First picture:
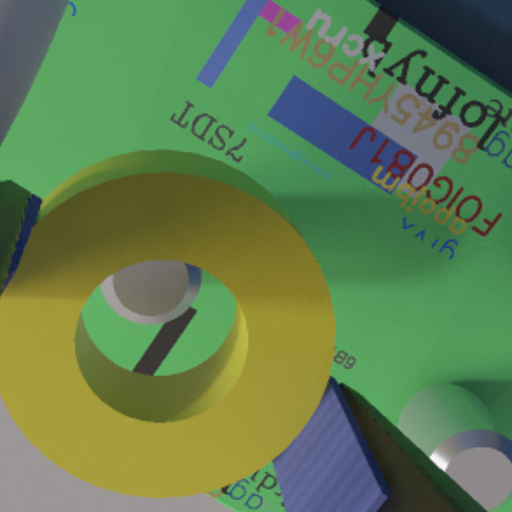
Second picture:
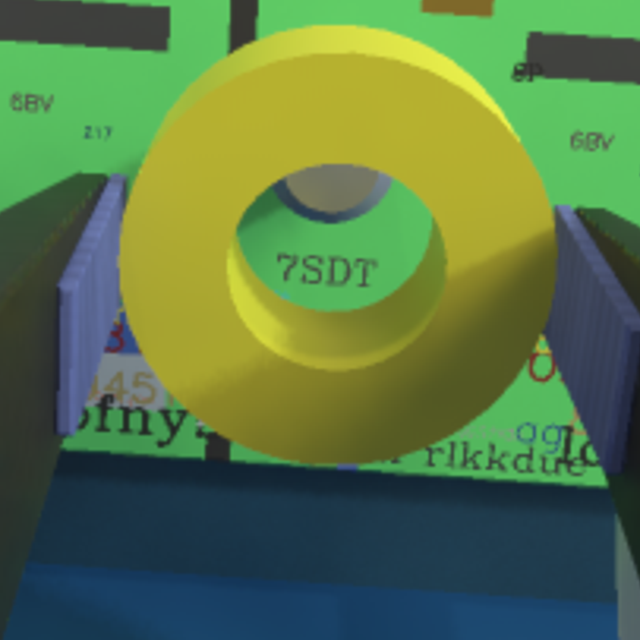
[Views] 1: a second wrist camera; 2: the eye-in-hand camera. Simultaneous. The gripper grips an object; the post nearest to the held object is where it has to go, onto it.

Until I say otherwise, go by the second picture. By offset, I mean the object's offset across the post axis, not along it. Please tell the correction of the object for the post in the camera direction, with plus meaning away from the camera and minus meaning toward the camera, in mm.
-1.5 mm
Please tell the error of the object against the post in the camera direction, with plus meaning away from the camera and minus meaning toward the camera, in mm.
+1.5 mm
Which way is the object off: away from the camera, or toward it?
away
